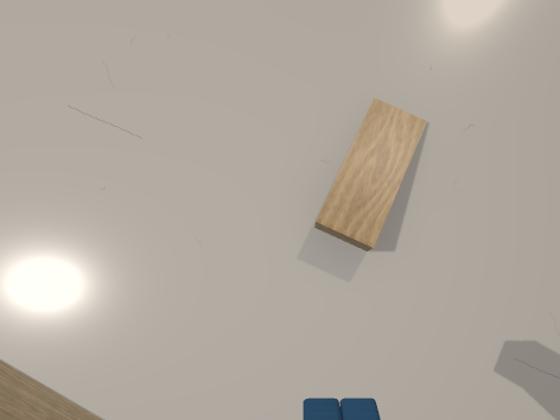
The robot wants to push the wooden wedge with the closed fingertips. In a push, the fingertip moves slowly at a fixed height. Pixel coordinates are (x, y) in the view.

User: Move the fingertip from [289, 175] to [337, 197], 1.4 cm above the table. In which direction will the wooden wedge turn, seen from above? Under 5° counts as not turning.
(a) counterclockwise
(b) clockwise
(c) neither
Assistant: a
